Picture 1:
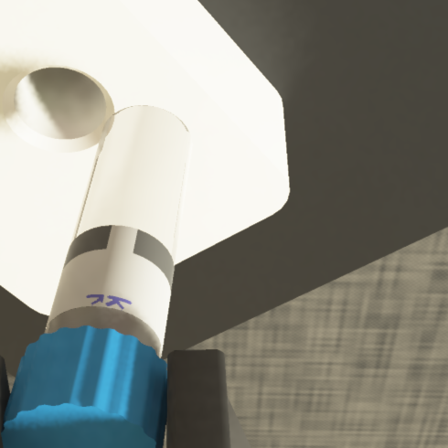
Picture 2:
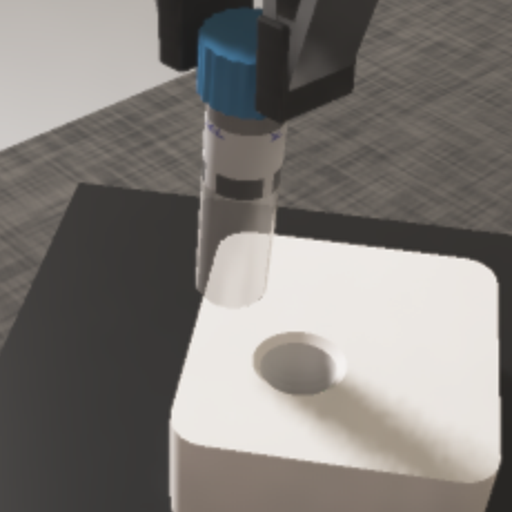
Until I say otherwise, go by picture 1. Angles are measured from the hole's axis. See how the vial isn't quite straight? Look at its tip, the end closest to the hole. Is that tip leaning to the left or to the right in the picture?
Right
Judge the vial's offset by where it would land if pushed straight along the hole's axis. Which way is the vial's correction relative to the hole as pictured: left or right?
Left
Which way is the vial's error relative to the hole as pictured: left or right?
Right
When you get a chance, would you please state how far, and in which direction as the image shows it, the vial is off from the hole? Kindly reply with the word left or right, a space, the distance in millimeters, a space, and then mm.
right 16.5 mm
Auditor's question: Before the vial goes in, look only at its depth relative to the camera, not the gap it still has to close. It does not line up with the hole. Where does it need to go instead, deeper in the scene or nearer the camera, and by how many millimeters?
Deeper in the scene, 8.2 mm
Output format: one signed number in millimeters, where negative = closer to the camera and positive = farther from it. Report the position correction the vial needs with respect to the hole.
8.2
